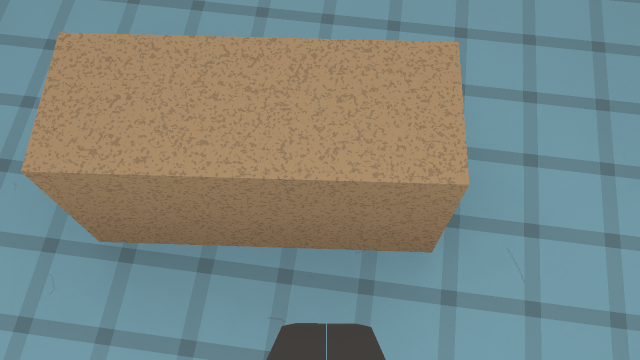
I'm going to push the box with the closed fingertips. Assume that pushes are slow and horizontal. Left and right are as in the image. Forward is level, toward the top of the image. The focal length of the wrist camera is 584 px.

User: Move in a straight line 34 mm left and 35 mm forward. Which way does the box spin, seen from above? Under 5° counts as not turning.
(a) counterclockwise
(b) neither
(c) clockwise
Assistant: c
